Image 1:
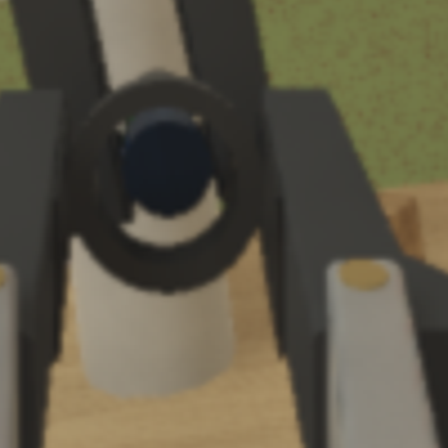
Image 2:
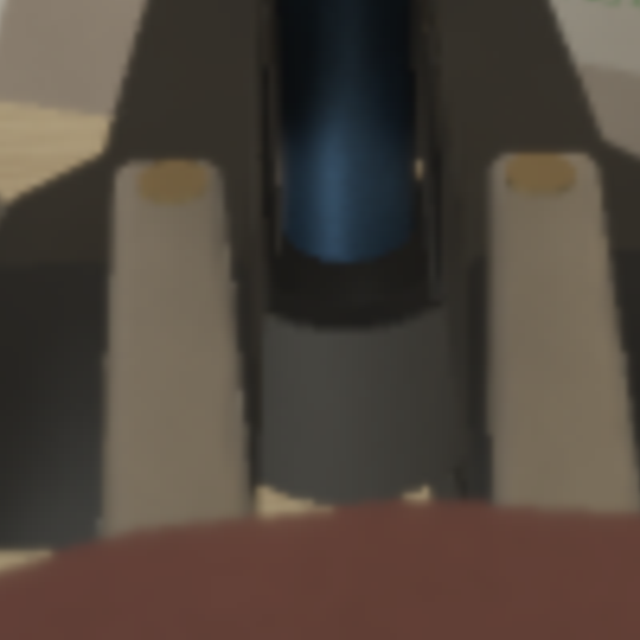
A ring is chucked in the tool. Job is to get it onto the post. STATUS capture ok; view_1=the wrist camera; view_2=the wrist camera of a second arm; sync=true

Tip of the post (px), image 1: [167, 169]
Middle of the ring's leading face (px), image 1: [164, 170]
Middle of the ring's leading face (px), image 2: [344, 239]
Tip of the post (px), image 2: [348, 217]
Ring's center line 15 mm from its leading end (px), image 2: [347, 405]
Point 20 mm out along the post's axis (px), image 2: [352, 439]
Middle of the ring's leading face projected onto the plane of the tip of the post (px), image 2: [344, 219]
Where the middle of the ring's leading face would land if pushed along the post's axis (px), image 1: [163, 169]

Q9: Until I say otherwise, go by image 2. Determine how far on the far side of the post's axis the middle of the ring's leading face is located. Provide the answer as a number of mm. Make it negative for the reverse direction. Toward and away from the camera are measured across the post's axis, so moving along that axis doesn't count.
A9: -0.2

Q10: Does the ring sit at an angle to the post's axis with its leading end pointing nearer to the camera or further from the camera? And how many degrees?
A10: 0°

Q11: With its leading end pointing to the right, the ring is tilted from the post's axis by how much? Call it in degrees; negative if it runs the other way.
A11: 0

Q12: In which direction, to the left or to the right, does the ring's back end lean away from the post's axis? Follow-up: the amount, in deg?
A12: 0°
